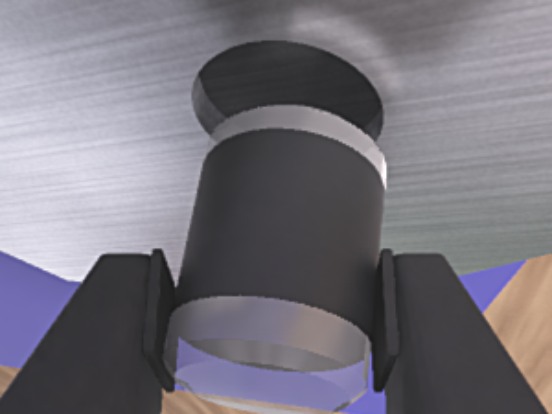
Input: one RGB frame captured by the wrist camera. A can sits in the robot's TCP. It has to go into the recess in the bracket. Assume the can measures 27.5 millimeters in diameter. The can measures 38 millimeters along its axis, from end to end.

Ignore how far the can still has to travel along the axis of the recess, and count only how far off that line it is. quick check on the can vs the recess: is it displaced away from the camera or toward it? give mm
away from the camera, 3.8 mm
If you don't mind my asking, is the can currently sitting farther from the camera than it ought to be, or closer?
farther
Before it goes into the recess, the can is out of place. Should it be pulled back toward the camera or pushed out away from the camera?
Pulled back
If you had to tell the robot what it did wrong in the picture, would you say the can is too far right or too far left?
I'd say it's too far right.
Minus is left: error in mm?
2.5 mm
